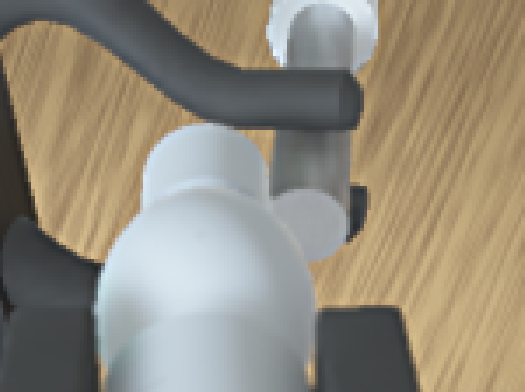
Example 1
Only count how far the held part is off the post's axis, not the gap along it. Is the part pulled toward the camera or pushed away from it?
pulled
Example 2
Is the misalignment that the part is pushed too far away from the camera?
No
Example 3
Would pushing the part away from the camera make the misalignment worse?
No
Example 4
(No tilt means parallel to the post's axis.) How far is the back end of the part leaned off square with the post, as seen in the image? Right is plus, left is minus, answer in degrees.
6°
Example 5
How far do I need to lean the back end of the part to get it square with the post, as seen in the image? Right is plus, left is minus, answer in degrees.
-6°
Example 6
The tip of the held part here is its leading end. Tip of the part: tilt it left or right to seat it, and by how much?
Right by 6°
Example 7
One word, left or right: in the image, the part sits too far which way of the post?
left
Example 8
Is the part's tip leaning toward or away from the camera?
It's leaning away from the camera.
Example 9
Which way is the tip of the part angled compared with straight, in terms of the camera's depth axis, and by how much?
Away from the camera, 4°
